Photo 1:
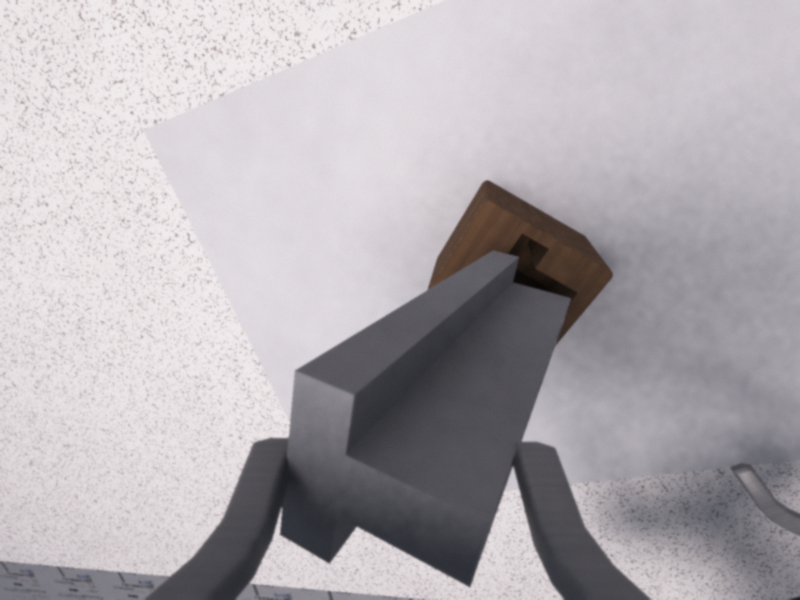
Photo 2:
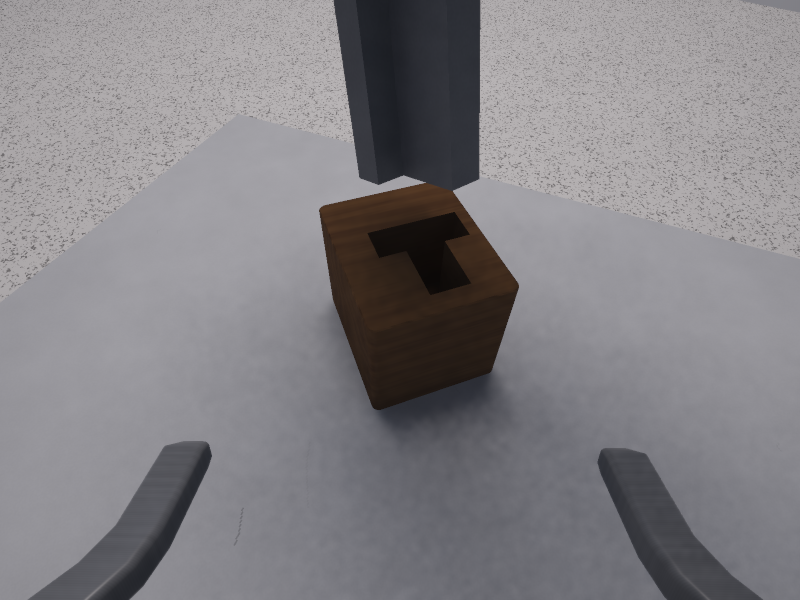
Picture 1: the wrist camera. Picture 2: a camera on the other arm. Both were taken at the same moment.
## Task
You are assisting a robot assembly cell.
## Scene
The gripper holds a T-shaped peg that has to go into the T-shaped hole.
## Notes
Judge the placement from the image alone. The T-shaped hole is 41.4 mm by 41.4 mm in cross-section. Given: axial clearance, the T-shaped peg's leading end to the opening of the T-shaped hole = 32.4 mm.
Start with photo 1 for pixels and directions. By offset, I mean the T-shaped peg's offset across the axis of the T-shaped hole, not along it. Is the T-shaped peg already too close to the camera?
Yes
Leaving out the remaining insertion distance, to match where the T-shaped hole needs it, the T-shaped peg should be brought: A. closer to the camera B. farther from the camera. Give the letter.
B
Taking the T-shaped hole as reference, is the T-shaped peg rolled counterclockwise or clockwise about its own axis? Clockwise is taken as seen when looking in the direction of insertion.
Counterclockwise
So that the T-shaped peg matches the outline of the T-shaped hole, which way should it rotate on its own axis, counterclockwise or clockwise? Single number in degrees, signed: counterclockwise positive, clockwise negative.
-20
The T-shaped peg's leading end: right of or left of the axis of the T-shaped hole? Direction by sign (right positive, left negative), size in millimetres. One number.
-5.8
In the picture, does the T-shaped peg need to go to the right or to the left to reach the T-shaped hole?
It needs to go to the right.
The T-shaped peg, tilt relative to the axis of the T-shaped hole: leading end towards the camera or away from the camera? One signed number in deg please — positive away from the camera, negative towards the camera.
12
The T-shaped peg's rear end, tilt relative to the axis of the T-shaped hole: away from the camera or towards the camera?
Towards
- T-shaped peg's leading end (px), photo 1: (523, 300)
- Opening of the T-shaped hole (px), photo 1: (533, 286)
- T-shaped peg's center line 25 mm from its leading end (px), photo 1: (512, 315)
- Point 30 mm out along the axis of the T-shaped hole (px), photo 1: (539, 311)
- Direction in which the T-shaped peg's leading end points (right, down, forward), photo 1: [0.42, -0.24, 0.87]
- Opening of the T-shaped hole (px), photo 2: (430, 253)
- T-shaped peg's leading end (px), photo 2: (429, 173)
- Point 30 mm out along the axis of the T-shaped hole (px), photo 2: (435, 195)
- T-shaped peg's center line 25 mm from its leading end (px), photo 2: (425, 102)
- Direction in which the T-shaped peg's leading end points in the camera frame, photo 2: [0.09, 0.82, 0.57]
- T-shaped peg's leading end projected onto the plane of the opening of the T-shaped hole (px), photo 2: (424, 237)
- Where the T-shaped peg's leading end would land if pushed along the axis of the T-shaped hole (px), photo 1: (518, 275)
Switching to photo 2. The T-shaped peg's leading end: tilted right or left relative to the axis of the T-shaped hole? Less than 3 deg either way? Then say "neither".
Right
